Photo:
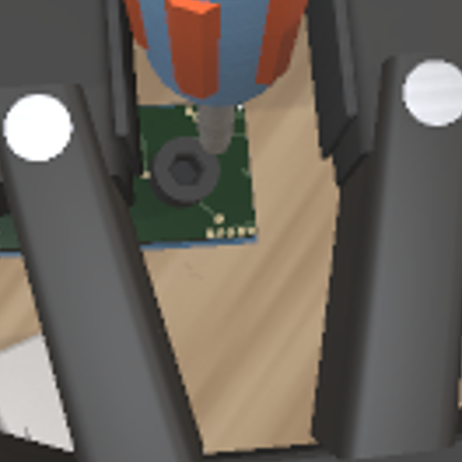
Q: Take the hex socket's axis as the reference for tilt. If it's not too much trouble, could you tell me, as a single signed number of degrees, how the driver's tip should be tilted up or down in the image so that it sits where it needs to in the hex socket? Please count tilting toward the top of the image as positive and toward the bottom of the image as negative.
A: -3°

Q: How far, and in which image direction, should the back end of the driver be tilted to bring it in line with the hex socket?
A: 11° to the right

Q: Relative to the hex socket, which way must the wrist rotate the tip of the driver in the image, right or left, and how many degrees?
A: Left, 11 degrees

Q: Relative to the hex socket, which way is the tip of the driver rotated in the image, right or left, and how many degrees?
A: Right, 11 degrees
